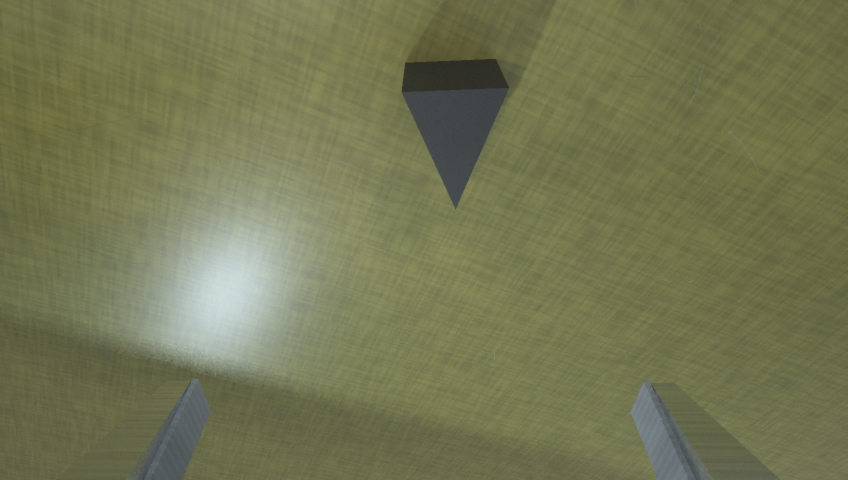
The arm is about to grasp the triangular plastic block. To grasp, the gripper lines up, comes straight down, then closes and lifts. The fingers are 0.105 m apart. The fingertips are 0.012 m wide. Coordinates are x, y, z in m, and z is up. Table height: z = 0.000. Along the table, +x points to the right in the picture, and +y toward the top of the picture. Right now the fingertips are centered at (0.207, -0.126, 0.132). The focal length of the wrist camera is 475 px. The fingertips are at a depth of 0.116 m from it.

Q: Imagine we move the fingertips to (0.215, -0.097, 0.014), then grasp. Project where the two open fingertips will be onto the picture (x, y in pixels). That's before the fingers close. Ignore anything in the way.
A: (314, 108) and (570, 110)

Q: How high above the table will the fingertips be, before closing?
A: 0.014 m

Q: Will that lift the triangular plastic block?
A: Yes.
